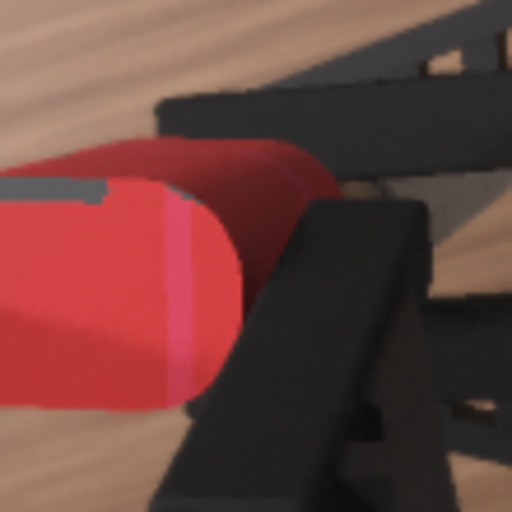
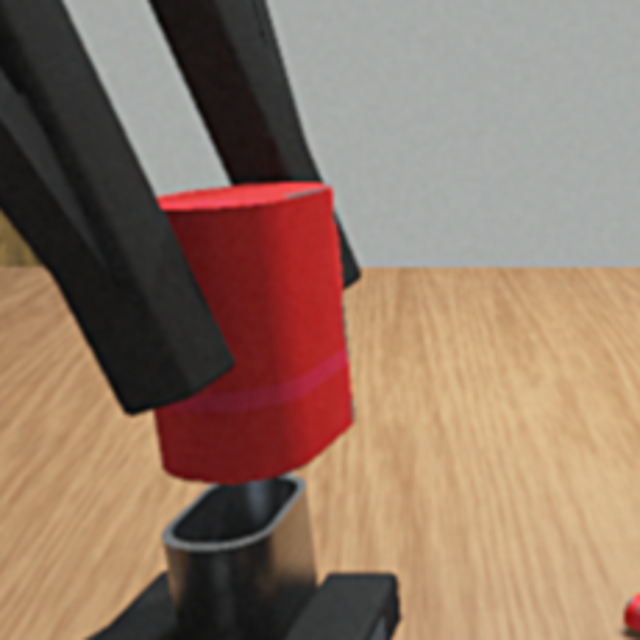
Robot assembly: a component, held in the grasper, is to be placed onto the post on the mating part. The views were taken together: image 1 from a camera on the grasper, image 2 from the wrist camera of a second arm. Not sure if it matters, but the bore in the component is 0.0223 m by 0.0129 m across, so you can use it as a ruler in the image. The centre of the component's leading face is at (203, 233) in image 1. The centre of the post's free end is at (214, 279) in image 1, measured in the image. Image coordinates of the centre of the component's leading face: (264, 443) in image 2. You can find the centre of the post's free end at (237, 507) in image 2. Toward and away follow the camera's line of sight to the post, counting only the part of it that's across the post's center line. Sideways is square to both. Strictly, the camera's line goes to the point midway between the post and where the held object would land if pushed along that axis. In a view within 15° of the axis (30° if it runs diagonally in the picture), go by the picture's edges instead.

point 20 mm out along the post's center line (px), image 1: (124, 327)
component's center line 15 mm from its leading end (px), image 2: (246, 302)
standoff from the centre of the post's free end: 8.6 mm
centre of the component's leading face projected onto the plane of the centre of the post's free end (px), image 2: (274, 517)
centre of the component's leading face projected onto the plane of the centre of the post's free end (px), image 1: (237, 217)
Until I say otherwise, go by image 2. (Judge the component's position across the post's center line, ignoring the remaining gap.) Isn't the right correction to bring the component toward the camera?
No
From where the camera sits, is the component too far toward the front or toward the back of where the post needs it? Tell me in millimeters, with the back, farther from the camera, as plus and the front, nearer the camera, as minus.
-4.4 mm
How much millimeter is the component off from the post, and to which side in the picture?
3.7 mm to the right
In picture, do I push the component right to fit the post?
No
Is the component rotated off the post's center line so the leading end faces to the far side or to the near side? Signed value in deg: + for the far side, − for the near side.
-1
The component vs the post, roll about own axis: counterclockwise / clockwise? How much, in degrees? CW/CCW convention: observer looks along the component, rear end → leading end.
5° clockwise
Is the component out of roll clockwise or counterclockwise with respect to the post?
clockwise
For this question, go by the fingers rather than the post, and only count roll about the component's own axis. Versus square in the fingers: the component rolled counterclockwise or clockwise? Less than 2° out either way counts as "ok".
ok
